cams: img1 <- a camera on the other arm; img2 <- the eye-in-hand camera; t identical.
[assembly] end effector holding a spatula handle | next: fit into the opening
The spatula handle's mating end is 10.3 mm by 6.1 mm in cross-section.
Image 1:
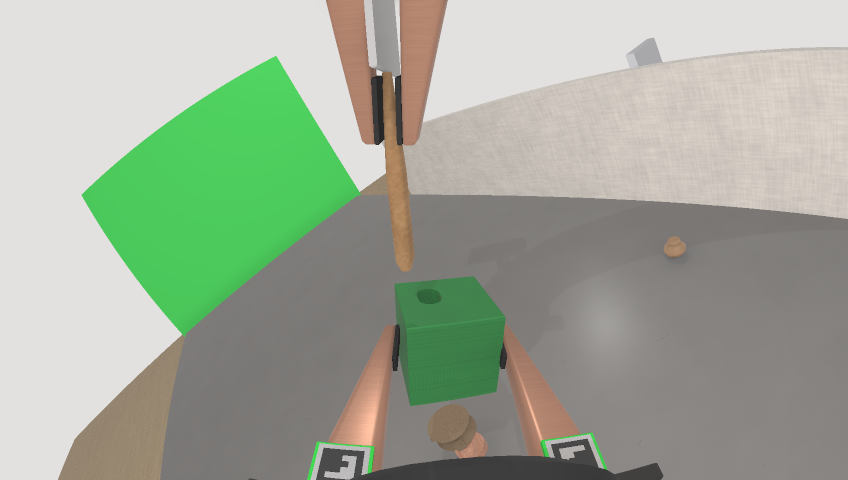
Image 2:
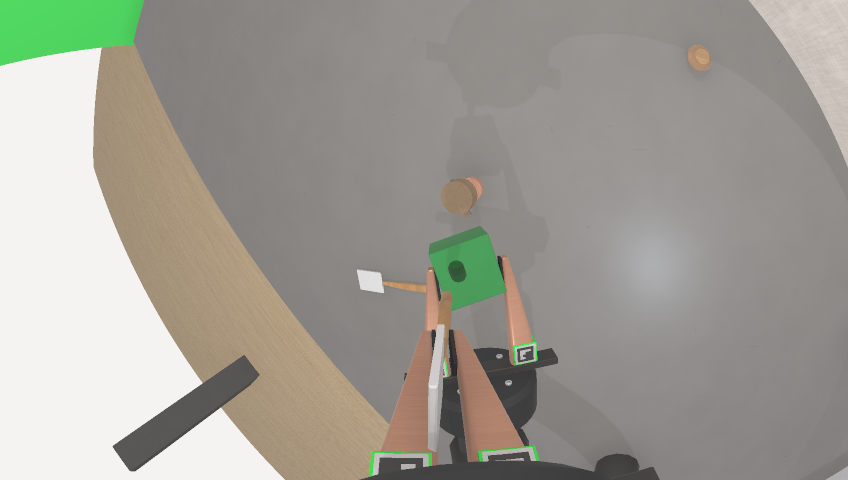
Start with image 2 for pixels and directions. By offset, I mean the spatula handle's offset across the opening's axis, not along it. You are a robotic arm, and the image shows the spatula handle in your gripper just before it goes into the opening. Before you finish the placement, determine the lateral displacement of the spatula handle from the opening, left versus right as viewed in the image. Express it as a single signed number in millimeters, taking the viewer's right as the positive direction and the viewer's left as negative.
-8.5 mm

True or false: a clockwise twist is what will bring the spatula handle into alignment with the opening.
False

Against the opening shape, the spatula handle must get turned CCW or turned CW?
CCW

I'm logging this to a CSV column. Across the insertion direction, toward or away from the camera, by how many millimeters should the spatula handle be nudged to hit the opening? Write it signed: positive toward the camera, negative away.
9.4

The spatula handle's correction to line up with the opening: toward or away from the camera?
Toward

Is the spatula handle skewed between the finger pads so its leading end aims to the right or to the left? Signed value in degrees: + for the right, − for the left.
6.3

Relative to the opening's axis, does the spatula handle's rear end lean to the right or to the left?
left

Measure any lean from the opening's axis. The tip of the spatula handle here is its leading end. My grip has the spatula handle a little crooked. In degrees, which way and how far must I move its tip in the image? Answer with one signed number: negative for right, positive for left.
4.0°
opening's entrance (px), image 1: (428, 296)
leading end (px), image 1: (406, 268)
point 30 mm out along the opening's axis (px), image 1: (428, 226)
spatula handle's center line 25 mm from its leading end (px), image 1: (399, 202)
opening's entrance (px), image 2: (457, 271)
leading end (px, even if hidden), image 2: (446, 297)
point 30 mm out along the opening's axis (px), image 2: (460, 285)
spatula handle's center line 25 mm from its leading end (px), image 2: (445, 314)
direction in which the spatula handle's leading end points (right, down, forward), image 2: [0.10, -0.18, 0.98]
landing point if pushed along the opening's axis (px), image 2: (446, 288)
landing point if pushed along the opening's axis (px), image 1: (408, 307)

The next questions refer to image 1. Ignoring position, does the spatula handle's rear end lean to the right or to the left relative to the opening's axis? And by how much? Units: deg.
4.0 degrees left

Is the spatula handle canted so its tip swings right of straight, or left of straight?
Right
